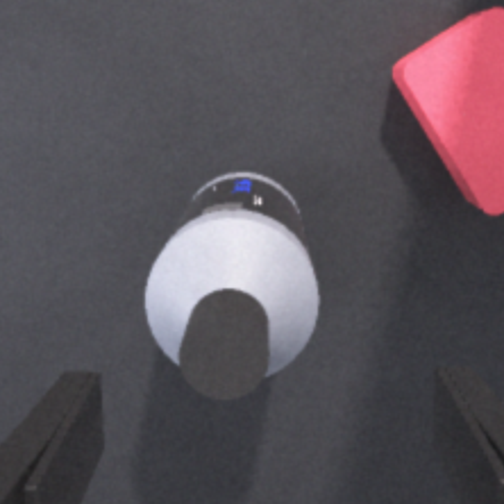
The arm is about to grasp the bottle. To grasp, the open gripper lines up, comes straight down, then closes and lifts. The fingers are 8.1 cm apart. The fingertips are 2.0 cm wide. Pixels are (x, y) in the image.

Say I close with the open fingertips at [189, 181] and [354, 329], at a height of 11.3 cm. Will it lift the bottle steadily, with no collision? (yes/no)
no
